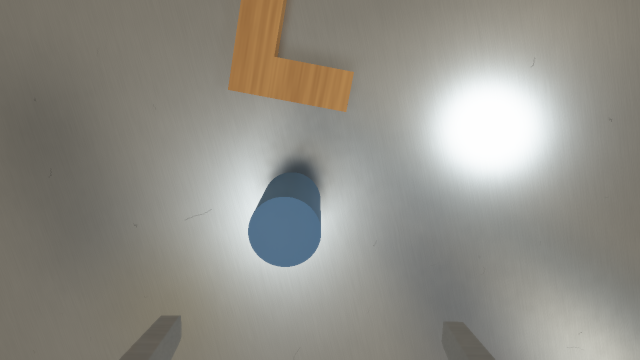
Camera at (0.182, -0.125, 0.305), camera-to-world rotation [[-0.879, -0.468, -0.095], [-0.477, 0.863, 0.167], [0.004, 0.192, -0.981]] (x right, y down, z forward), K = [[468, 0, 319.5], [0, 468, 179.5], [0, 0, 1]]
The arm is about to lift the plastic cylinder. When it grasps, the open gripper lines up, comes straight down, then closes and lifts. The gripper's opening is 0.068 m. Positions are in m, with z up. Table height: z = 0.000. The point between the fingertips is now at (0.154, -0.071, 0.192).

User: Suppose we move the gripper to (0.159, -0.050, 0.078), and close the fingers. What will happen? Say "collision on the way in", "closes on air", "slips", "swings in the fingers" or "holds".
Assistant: closes on air

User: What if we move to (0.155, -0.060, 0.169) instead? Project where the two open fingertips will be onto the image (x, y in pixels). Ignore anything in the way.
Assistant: (186, 315) and (403, 320)

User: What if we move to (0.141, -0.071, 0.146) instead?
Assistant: (252, 278) and (441, 282)

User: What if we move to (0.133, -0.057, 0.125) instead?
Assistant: (259, 294) and (425, 298)
